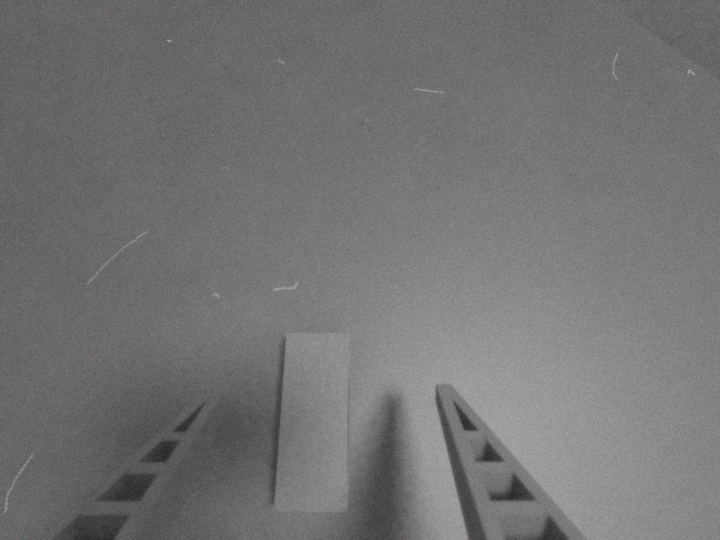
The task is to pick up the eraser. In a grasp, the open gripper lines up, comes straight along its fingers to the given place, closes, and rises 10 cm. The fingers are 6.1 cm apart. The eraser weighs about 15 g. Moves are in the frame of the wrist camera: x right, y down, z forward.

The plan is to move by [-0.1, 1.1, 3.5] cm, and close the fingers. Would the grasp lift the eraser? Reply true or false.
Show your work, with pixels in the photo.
Open fingertips: [255, 395] and [417, 394]
Their height above the table: 0.7 cm
Way in: clear.
The fingers overlap it by 1.0 cm from their tips.
Width at the pads: 2.3 cm
Once gripped, the pads press on it head-on.
Weight: about 15 g
Center of mass: [316, 416]
The pads can hold that.
Answer: true

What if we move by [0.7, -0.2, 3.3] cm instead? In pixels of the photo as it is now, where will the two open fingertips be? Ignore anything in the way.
[274, 361] and [437, 361]
